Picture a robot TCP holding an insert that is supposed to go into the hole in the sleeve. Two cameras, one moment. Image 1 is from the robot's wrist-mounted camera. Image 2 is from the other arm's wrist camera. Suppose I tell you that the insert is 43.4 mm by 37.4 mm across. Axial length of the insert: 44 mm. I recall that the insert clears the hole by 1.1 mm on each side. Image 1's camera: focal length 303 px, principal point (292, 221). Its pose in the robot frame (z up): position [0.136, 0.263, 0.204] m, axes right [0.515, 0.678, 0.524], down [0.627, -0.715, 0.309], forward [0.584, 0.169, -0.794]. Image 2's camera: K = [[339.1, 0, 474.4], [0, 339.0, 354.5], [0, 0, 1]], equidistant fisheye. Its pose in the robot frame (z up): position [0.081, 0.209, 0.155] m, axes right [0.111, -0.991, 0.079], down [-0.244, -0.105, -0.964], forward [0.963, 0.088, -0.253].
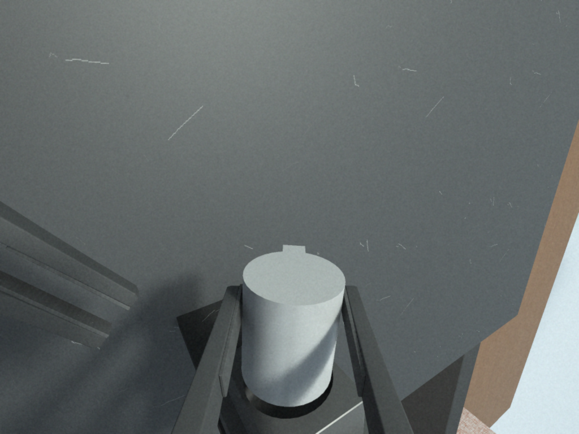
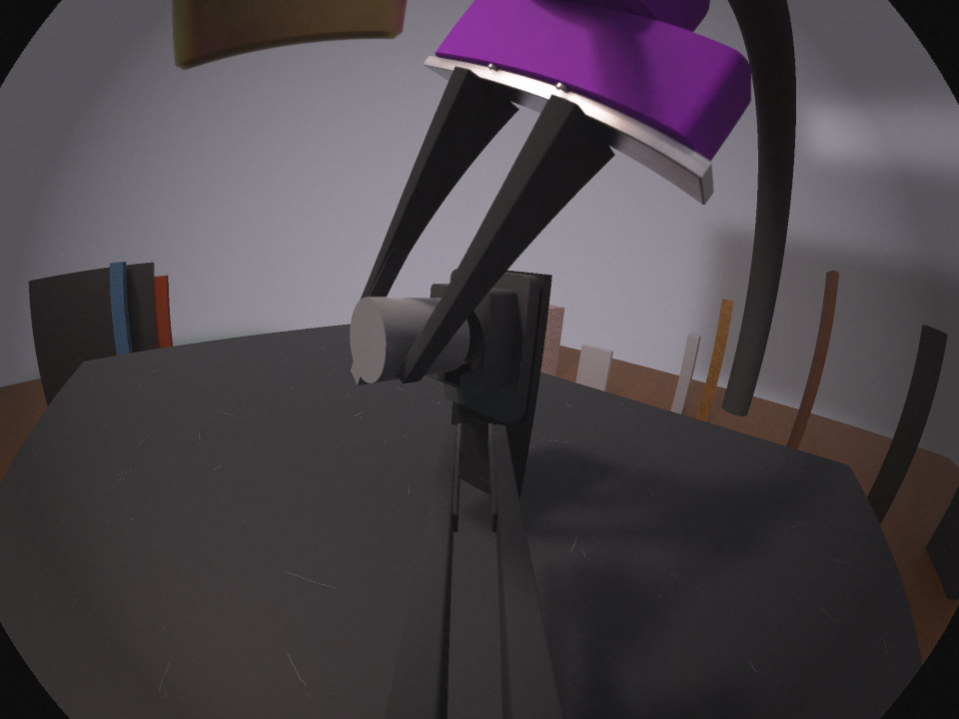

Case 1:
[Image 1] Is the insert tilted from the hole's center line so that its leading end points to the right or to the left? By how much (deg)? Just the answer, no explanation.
Left, 7°
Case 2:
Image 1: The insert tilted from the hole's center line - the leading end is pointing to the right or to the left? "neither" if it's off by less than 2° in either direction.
Left
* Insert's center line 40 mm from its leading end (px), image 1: (293, 283)
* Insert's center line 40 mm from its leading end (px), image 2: (373, 339)
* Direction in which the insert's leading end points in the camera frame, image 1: [-0.07, 0.93, 0.35]
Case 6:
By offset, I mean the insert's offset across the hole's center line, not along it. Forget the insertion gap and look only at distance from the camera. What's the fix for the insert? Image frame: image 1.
Move it away from the camera.
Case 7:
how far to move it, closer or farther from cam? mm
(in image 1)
farther, 3 mm
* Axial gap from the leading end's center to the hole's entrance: 9 mm
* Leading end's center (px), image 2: (445, 335)
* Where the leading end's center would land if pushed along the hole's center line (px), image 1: (288, 381)
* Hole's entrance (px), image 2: (454, 337)
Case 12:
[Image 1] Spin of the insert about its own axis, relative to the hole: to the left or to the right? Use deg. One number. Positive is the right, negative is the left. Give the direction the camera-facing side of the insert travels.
-32
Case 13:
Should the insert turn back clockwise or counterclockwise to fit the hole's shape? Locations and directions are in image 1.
counterclockwise
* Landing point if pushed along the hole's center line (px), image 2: (457, 333)
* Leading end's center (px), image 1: (286, 365)
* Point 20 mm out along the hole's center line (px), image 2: (426, 342)
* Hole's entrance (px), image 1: (288, 374)
